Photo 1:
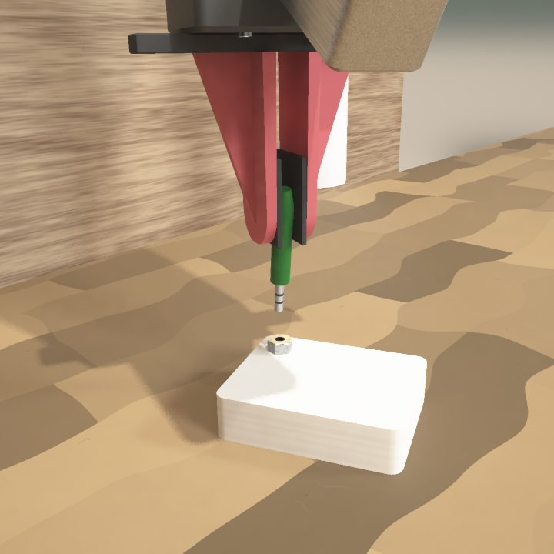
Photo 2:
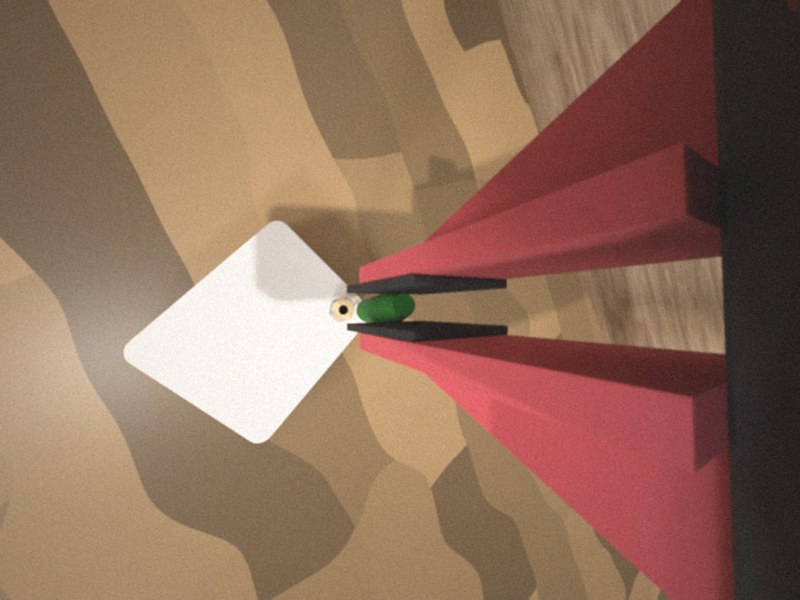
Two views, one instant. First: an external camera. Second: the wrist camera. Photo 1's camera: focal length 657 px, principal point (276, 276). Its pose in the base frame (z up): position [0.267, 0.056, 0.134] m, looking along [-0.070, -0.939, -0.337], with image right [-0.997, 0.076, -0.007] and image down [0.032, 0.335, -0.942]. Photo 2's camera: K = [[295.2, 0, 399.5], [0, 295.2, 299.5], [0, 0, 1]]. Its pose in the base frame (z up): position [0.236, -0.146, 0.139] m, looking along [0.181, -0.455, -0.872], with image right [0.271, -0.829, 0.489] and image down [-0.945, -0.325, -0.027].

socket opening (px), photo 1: (279, 339)
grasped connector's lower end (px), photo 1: (278, 310)
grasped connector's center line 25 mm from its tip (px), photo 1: (281, 255)
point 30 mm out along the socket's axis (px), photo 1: (279, 268)
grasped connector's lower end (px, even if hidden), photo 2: (360, 311)
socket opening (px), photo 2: (343, 309)
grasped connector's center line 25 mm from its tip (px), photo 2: (375, 309)
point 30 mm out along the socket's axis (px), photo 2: (373, 310)
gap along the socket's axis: 11 mm
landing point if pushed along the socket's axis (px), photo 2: (350, 311)
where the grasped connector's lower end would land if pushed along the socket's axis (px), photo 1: (278, 336)
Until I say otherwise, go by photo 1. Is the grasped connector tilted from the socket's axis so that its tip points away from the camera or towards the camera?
away
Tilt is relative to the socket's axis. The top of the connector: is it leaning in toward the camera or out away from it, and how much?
In toward the camera, 11 degrees
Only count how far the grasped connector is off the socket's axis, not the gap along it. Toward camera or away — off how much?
3 mm away from the camera.
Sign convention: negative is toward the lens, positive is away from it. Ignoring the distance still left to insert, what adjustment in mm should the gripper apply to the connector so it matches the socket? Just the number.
-3
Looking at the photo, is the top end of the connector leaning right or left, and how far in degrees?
Right, 3°
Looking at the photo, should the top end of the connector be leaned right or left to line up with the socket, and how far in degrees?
Left, 3°
